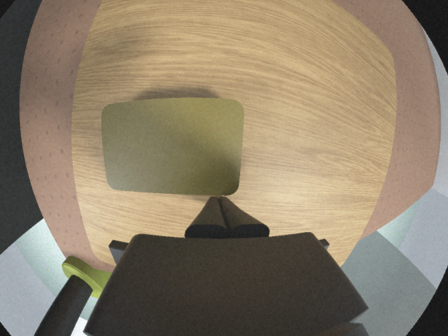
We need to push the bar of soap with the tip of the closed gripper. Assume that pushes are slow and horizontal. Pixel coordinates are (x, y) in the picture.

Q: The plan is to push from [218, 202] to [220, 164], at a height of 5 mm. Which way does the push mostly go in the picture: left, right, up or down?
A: up

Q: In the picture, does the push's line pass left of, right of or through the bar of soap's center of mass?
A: Right of it

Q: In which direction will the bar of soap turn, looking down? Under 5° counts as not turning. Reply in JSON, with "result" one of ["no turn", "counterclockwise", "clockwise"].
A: {"result": "counterclockwise"}
